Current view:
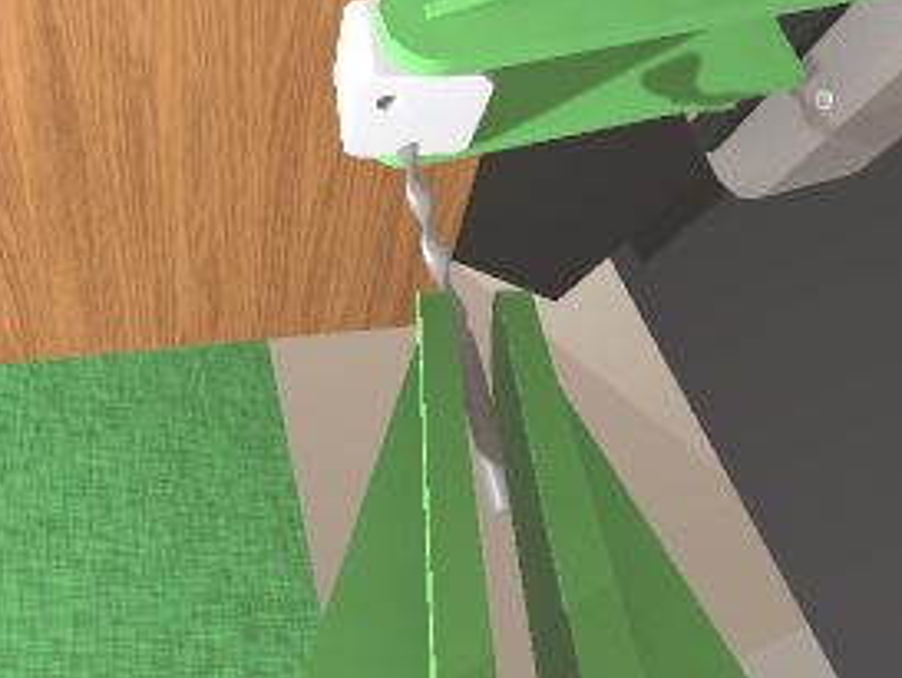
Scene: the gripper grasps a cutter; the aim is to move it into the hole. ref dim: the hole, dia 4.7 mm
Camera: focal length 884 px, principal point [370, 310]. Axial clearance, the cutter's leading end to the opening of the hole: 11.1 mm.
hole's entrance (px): [389, 102]
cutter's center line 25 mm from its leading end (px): [442, 275]
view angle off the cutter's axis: 59°
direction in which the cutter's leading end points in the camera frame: [-0.22, -0.90, 0.37]
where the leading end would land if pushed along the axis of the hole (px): [398, 93]

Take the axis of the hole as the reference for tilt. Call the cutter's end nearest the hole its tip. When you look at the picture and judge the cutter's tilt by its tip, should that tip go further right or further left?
The tip should go further right.

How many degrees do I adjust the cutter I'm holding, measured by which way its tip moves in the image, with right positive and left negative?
6°

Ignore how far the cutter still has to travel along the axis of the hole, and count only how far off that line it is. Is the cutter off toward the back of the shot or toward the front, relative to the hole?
Toward the front
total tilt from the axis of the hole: 6°
